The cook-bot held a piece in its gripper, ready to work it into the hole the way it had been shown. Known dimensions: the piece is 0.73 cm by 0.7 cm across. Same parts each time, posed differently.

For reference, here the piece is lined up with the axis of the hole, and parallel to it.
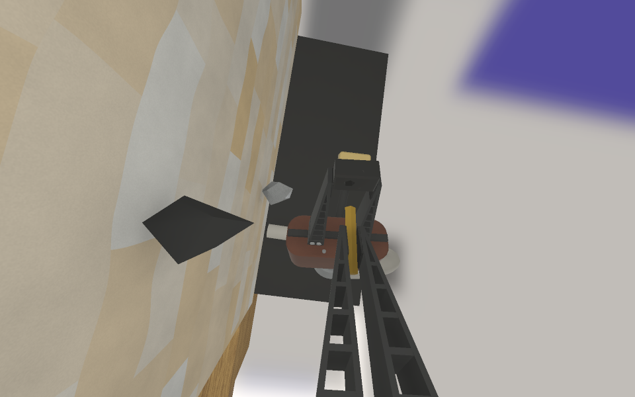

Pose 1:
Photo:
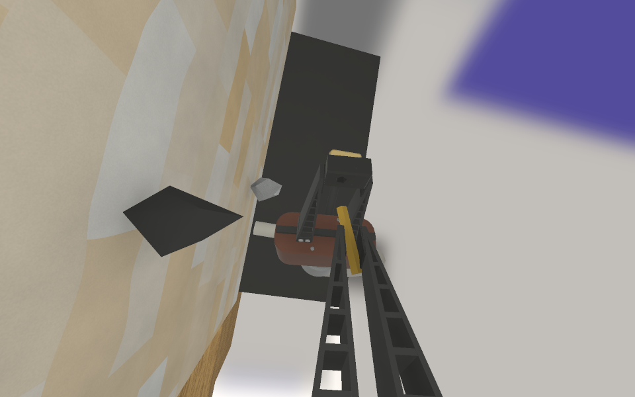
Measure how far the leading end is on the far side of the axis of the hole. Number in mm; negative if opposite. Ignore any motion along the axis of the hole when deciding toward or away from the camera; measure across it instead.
0.4
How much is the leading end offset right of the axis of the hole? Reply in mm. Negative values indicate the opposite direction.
-0.1
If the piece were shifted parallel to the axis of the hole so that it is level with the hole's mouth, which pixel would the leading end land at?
[341, 180]
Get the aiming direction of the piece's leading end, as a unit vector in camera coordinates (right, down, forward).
[-0.17, -0.89, 0.42]

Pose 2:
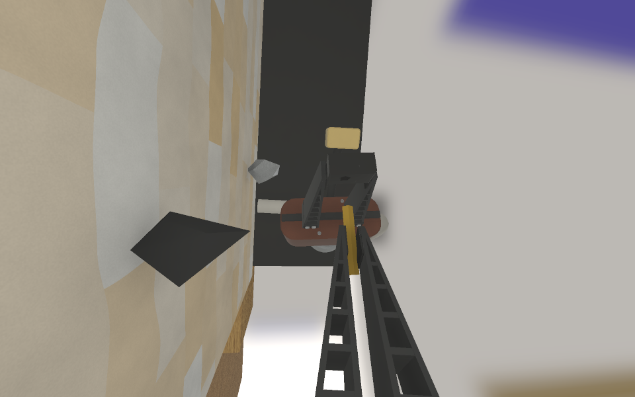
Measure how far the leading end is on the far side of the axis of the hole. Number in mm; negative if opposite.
0.3
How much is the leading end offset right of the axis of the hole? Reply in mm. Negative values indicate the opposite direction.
-0.1
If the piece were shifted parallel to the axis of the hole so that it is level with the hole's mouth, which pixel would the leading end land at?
[344, 178]
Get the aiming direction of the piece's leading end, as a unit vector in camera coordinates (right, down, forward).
[-0.04, -0.95, 0.30]

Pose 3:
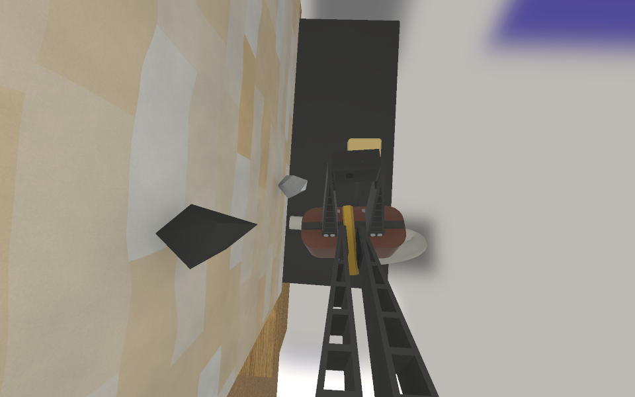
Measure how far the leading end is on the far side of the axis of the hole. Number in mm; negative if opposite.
1.5
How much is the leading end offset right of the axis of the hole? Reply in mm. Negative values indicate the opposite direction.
-2.6
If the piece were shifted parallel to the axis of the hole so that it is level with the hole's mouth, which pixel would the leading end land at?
[346, 177]
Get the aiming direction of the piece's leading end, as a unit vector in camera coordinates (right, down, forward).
[-0.04, -0.96, 0.29]

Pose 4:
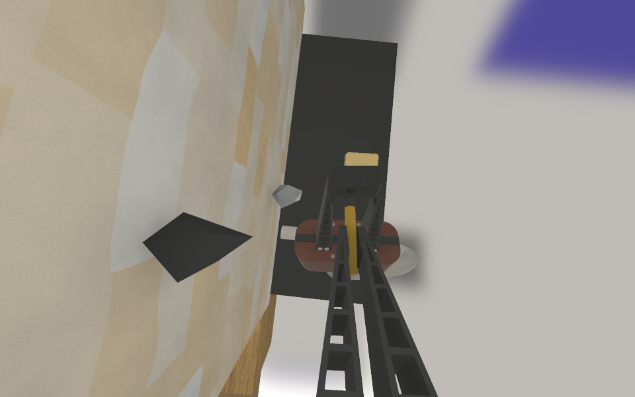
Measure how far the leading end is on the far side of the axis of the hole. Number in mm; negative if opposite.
2.3
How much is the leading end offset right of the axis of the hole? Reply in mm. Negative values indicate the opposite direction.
-0.1
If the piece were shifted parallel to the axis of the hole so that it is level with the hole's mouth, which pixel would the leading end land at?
[349, 192]
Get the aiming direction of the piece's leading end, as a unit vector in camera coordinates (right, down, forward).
[0.04, -0.91, 0.42]

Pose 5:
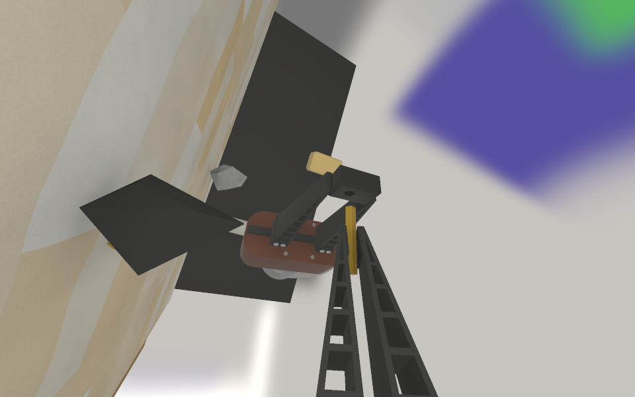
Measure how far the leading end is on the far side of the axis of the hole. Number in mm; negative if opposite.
1.9
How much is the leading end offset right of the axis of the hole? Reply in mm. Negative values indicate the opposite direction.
0.3
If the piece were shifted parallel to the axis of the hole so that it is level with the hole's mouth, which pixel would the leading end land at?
[349, 194]
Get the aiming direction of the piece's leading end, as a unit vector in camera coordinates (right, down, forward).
[0.06, -0.89, 0.45]

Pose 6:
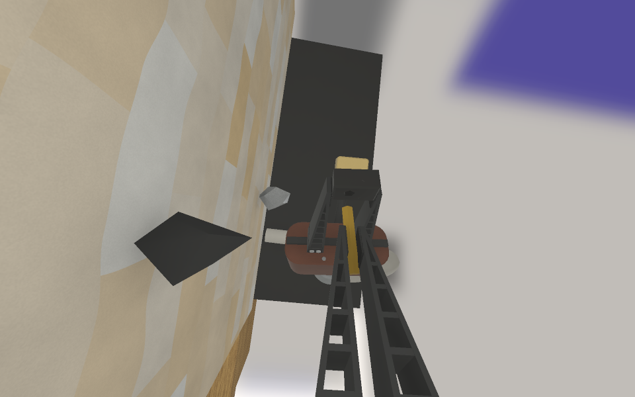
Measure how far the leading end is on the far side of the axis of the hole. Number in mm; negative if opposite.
-0.4
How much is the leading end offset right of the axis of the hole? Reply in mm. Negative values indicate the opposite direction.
-2.0
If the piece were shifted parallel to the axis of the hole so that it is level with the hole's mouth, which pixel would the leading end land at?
[346, 193]
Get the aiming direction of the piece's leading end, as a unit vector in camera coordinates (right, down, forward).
[-0.02, -0.88, 0.47]

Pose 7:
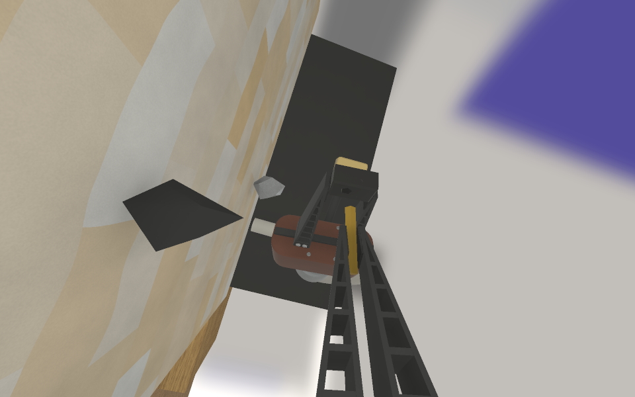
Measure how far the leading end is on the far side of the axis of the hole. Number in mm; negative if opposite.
-0.1
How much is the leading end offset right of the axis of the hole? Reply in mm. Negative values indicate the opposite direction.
3.9
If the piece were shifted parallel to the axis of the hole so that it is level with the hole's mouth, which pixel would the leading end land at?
[351, 191]
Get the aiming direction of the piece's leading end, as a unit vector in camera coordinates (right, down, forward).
[0.05, -0.88, 0.47]
